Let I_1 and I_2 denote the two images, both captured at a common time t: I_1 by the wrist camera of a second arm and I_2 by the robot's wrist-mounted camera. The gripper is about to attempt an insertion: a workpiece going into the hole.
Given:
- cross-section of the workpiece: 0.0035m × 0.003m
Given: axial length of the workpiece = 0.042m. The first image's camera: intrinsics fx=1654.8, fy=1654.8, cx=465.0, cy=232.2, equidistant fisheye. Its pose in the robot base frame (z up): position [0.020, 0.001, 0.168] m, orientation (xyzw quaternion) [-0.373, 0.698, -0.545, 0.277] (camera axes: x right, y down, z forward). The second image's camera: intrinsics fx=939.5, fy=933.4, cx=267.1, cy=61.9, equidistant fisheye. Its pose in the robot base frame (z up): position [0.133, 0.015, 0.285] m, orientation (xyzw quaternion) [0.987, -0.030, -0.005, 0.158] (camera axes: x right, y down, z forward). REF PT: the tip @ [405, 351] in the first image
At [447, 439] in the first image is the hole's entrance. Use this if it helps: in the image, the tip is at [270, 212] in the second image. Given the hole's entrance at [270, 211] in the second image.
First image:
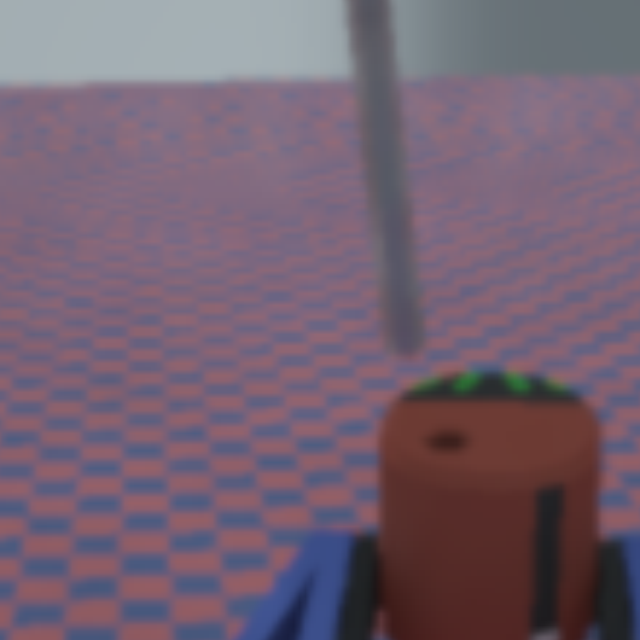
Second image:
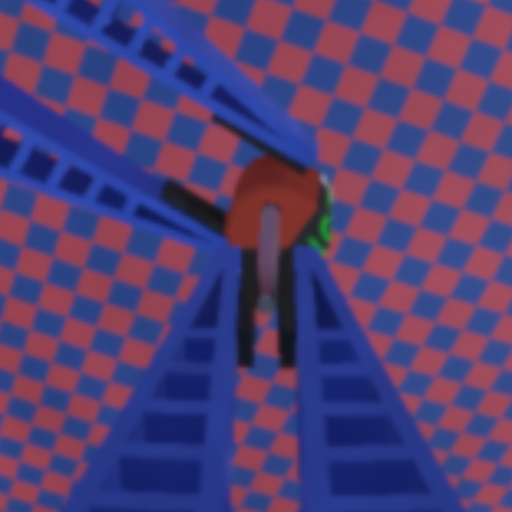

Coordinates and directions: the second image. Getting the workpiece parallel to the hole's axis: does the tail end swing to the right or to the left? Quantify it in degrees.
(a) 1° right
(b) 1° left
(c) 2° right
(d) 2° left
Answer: d
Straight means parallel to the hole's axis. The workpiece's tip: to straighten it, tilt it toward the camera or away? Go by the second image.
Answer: Toward, by 5°.
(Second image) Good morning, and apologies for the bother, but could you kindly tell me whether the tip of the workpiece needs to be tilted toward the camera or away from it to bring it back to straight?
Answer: Toward
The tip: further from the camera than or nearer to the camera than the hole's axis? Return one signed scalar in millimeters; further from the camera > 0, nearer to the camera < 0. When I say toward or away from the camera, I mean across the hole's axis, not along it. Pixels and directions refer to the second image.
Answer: -3.7
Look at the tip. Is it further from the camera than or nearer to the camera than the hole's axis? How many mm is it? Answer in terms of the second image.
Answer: 3.7 mm nearer
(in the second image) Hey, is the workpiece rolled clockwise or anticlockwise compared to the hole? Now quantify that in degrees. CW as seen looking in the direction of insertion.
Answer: Unclear from this view: probably between 22° clockwise and 23° anticlockwise. A closer look or another angle would help.
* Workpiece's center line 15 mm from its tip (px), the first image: [386, 177]
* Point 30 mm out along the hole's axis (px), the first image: [451, 94]
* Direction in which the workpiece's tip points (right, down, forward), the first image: [0.09, 0.94, 0.33]
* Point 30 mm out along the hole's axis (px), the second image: [258, 281]
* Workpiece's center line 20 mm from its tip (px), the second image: [269, 250]
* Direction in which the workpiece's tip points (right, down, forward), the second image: [0.02, -0.18, 0.98]
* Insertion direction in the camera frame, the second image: [0.08, -0.26, 0.96]
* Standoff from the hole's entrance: 8.7 mm
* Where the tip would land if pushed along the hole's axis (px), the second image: [273, 194]
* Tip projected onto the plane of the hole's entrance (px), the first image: [405, 445]
